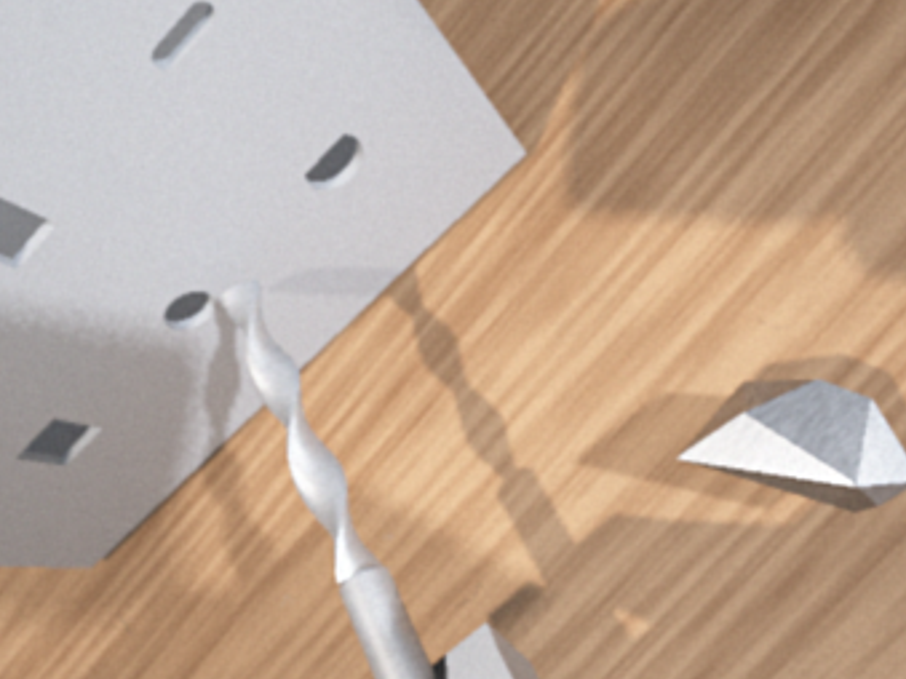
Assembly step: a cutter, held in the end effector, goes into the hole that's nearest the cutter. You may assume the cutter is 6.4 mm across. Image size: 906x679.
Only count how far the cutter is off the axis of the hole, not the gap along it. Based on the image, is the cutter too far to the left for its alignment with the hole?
No
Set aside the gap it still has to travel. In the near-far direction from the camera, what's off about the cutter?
It's too near the camera.
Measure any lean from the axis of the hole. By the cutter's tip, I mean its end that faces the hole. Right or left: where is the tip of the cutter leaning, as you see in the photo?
right
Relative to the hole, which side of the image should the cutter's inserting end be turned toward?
Left
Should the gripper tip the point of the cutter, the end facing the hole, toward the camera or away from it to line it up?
Away from it
